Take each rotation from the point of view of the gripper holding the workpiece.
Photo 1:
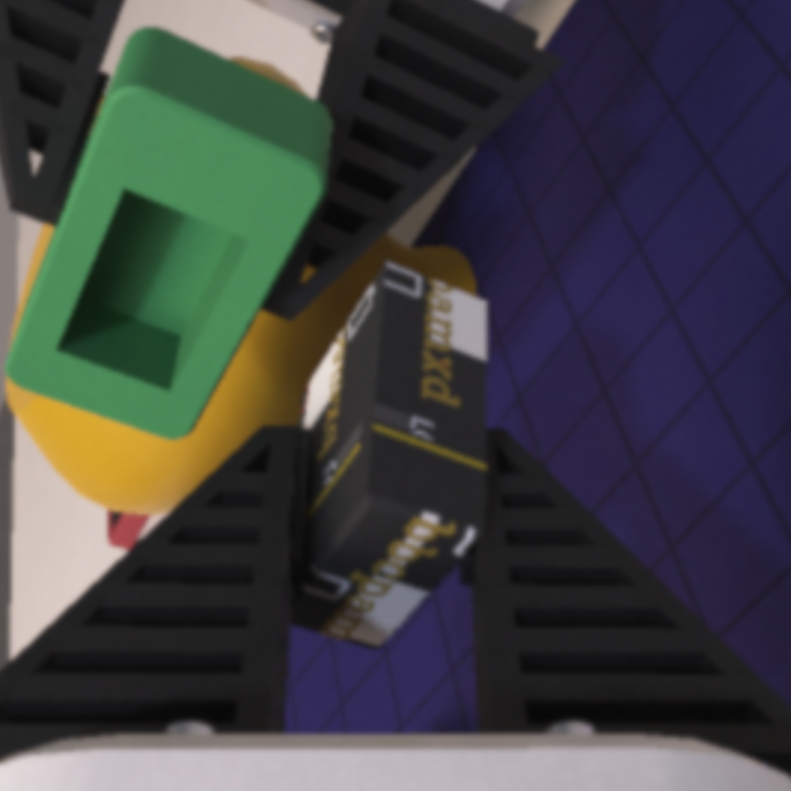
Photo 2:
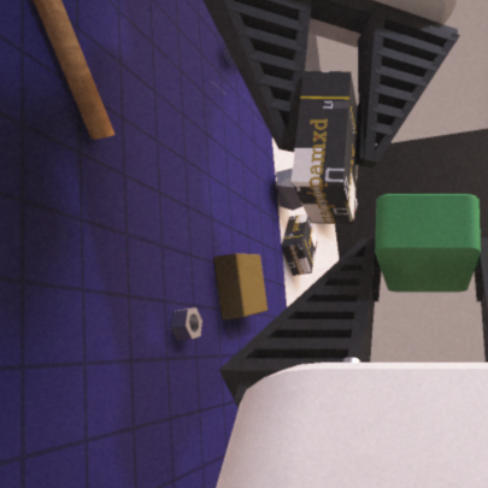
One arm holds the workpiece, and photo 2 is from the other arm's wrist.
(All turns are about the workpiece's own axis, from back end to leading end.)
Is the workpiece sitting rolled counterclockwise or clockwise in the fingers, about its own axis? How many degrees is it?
25° clockwise
